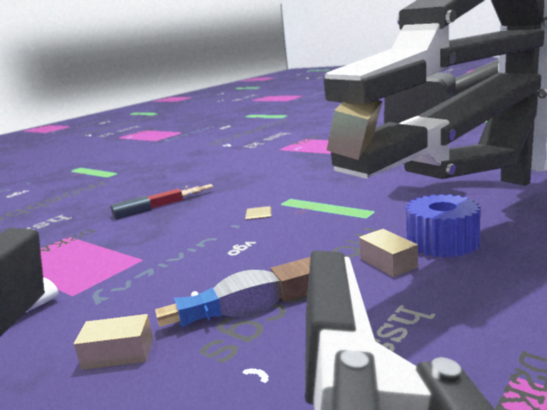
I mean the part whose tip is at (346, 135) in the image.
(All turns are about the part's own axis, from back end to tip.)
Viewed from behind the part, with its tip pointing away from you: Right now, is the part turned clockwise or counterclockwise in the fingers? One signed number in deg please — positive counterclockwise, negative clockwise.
17
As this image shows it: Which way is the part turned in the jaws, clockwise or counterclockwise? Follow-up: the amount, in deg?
17° clockwise
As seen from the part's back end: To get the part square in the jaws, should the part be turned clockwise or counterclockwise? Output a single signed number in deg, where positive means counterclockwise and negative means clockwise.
-17
